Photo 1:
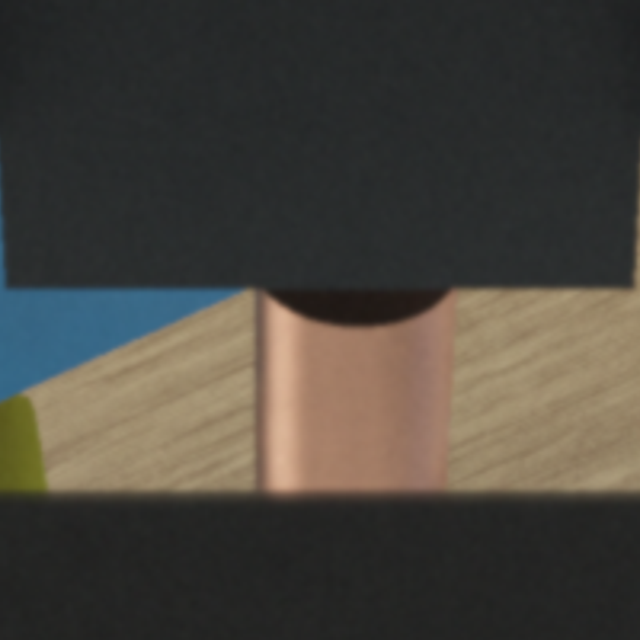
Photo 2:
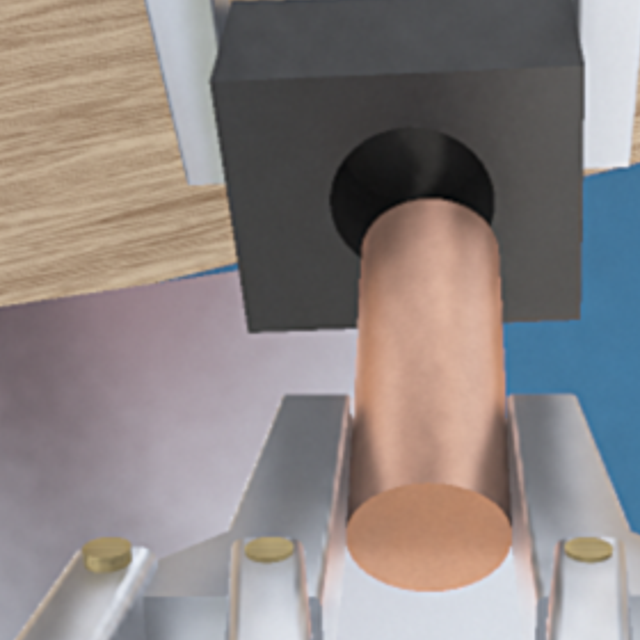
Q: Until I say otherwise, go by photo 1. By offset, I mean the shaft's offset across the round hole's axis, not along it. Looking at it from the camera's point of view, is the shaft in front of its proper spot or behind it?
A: behind

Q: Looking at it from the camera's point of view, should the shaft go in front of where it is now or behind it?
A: front

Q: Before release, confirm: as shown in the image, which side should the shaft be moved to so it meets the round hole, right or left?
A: Left

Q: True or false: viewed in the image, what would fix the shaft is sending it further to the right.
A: False

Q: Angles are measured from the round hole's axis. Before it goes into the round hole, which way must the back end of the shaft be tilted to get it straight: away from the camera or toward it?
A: The back end must be tilted 7° toward the camera.
